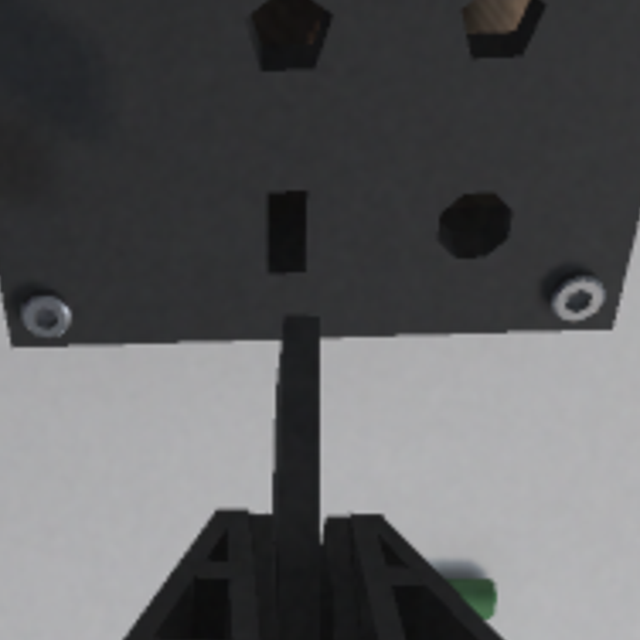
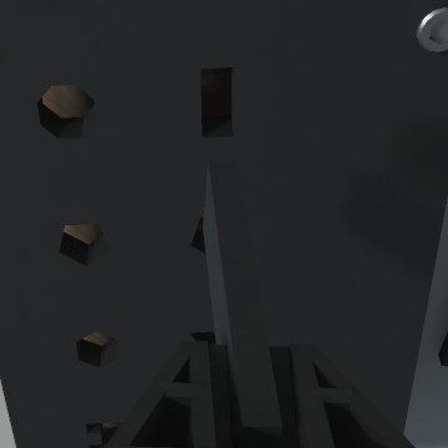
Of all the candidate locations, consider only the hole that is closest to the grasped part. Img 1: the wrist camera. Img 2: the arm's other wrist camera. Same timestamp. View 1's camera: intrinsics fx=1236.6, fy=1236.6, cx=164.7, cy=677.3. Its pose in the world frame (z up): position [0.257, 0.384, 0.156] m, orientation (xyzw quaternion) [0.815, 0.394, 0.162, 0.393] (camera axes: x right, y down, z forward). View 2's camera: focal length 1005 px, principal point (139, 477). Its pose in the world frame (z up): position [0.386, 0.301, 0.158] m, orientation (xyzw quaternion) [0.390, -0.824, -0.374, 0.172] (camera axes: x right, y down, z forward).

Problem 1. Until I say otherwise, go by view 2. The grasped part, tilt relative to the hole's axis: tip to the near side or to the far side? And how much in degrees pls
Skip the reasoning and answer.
far side, 1 degree
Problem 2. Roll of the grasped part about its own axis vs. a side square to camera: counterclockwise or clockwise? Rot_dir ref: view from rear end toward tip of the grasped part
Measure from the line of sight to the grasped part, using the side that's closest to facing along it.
clockwise
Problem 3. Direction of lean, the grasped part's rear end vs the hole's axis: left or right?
right
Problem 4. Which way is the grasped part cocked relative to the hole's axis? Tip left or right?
left
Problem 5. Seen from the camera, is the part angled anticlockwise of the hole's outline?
No
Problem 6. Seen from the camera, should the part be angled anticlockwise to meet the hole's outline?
Yes
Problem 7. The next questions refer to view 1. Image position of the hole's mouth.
(286, 233)
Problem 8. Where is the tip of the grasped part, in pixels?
(297, 353)
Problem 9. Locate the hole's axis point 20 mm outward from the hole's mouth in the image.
(290, 332)
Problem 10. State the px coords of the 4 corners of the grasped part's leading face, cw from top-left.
(284, 314), (320, 316), (309, 391), (275, 389)
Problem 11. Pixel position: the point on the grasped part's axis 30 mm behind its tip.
(294, 557)
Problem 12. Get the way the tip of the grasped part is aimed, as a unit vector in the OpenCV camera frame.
[0.08, -0.78, 0.62]
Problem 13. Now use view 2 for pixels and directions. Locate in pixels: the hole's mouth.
(217, 103)
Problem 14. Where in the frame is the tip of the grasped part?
(219, 195)
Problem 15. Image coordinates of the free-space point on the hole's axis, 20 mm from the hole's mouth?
(223, 180)
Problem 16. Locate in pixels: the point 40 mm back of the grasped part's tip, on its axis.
(249, 408)
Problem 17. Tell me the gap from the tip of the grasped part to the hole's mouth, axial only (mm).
24 mm
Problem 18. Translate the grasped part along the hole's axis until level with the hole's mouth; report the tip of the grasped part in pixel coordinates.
(212, 102)
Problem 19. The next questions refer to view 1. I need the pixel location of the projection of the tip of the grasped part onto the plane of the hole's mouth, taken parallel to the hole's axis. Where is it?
(292, 234)
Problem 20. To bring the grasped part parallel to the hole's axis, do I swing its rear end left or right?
right
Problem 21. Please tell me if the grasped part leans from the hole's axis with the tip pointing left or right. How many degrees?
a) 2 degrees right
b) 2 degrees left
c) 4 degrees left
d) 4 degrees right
a
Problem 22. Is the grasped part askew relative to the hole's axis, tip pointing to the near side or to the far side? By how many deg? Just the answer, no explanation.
near side, 1 degree
